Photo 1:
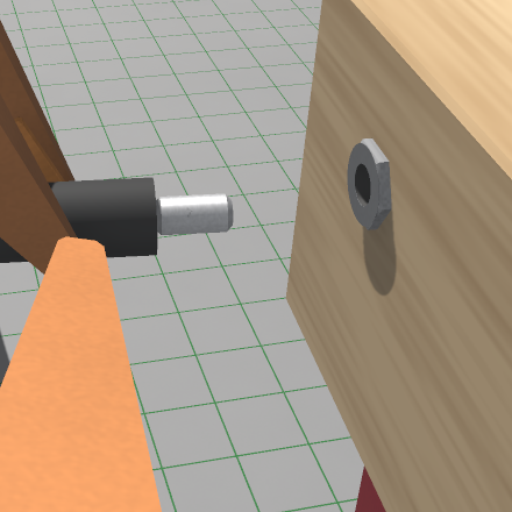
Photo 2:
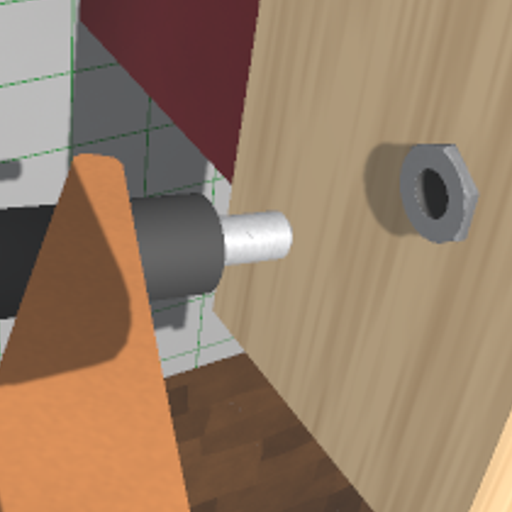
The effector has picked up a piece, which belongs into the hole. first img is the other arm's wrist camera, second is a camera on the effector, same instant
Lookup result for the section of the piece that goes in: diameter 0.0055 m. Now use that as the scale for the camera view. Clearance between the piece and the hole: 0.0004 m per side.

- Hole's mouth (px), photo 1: (362, 184)
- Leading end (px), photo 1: (231, 212)
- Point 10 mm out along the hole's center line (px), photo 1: (297, 190)
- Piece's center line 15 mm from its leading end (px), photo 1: (126, 217)
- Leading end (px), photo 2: (283, 234)
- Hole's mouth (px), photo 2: (431, 193)
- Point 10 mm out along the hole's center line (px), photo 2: (366, 210)
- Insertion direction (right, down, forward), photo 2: [0.88, -0.15, 0.44]
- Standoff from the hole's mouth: 20.2 mm
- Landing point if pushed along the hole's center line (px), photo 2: (420, 199)
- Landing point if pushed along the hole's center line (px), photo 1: (365, 200)
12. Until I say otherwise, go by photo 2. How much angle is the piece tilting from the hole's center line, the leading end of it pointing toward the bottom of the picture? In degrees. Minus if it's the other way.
6.0
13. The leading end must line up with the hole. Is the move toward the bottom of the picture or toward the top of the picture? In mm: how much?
Up, 0.3 mm
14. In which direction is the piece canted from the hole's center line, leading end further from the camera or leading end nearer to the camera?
Further
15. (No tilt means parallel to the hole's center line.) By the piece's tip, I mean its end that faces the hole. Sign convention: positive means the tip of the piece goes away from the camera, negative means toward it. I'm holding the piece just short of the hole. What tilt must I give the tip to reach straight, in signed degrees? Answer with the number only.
-3.0
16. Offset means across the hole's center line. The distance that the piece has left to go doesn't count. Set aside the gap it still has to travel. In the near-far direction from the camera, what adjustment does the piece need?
Move it nearer the camera.
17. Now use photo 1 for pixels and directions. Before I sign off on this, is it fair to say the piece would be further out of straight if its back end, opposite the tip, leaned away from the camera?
Yes
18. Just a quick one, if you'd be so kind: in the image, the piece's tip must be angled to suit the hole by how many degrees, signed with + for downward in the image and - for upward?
-2.2°
